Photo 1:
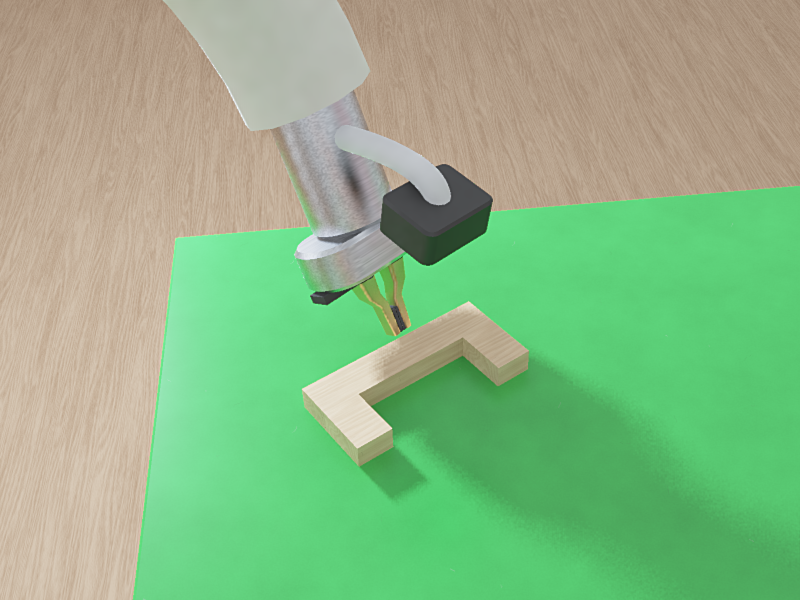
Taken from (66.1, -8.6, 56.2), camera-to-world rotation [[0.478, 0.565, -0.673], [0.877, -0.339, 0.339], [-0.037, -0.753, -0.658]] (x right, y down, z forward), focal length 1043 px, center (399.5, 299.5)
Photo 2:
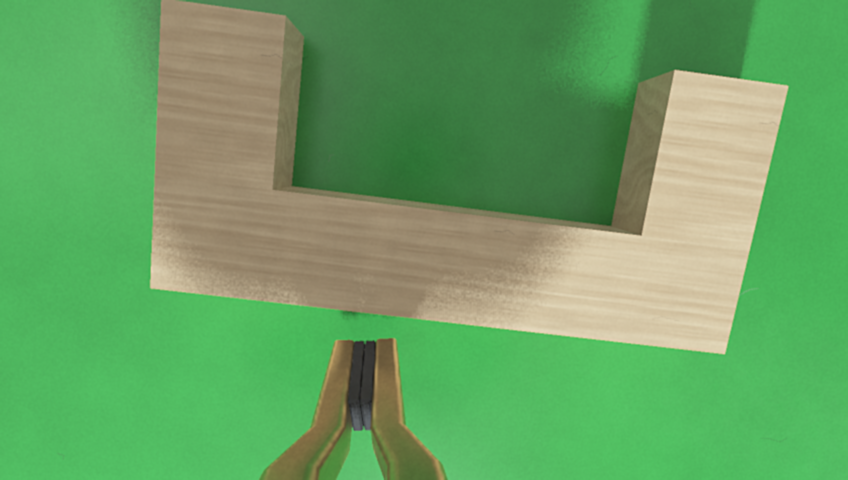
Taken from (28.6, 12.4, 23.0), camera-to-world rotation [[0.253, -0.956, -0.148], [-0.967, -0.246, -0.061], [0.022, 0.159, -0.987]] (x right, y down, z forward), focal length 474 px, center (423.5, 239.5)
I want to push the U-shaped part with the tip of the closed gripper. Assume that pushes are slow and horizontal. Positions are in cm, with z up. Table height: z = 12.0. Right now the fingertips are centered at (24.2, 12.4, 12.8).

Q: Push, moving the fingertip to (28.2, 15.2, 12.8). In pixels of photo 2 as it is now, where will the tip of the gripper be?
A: (279, 147)

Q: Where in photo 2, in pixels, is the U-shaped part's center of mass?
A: (455, 217)

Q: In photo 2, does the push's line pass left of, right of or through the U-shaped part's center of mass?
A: Left of it

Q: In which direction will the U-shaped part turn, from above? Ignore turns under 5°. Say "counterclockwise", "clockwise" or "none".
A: clockwise
